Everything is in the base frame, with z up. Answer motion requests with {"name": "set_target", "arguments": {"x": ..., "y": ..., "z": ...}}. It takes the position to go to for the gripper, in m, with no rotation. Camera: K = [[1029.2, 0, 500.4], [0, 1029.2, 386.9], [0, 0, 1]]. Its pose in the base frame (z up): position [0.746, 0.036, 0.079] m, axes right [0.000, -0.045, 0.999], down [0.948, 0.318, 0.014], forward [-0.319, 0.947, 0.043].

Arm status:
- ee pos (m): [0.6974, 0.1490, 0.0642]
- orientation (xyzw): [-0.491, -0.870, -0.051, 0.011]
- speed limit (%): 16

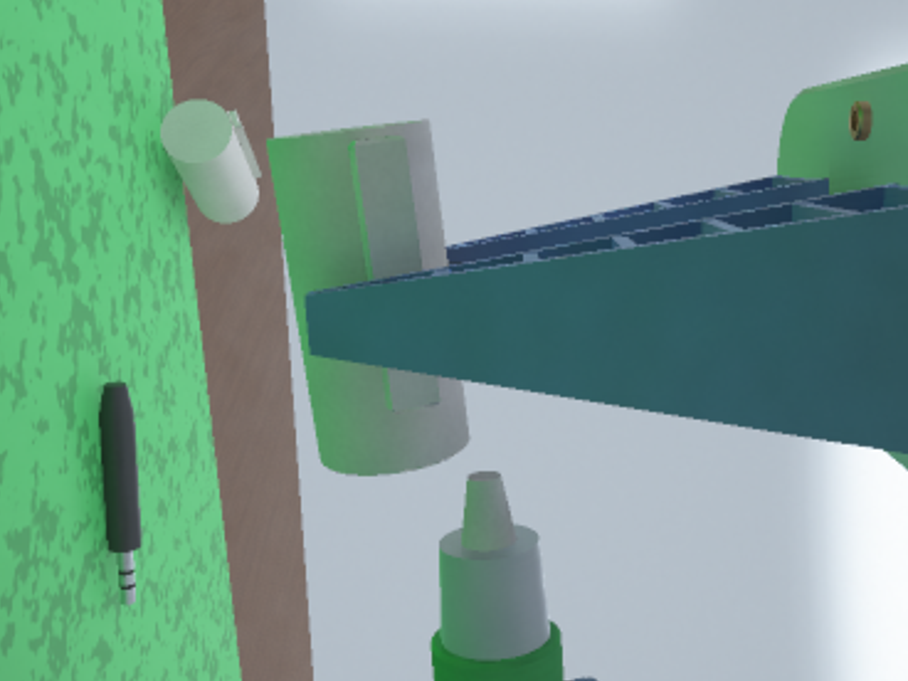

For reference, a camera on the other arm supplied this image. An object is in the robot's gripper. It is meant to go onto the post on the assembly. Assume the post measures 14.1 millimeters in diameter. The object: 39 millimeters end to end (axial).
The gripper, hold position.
{"name": "set_target", "arguments": {"x": 0.6974, "y": 0.1490, "z": 0.0642}}

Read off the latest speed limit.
16%

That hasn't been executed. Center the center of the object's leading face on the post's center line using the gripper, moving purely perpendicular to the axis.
{"name": "set_target", "arguments": {"x": 0.6969, "y": 0.1480, "z": 0.0749}}
